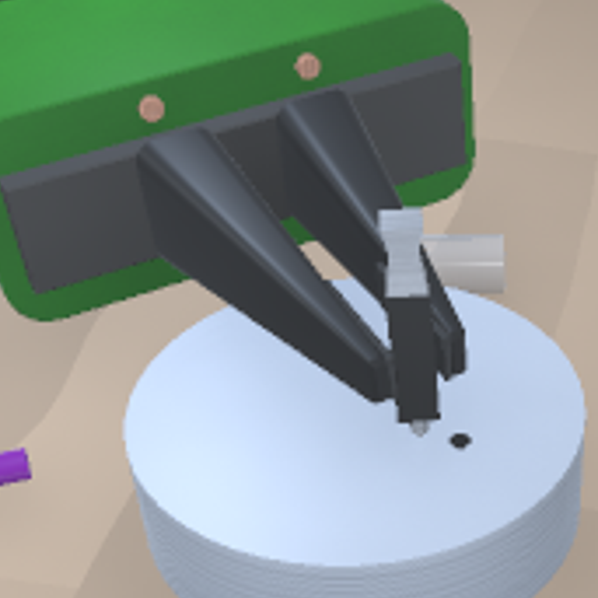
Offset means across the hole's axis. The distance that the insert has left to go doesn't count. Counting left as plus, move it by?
-7.5 mm
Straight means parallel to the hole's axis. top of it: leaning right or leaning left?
left
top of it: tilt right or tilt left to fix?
right
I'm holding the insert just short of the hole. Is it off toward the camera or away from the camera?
It's off away from the camera.
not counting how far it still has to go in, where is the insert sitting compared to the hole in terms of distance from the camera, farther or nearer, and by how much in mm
farther, 1.8 mm
